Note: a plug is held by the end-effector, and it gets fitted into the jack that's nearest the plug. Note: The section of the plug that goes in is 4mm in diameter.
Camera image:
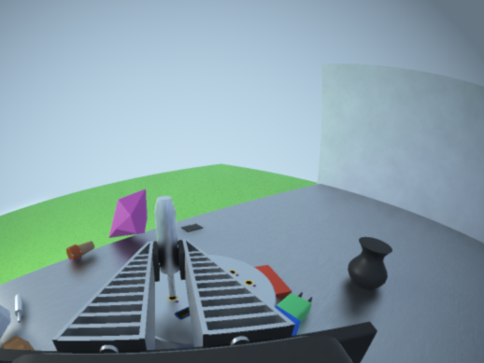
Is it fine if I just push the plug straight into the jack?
Yes. It's lined up and straight, so push it straight in.
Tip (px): [172, 295]
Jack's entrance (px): [172, 297]
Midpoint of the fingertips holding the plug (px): [168, 253]
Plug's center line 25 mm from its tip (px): [168, 258]
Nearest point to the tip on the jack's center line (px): [172, 295]
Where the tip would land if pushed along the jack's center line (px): [172, 297]
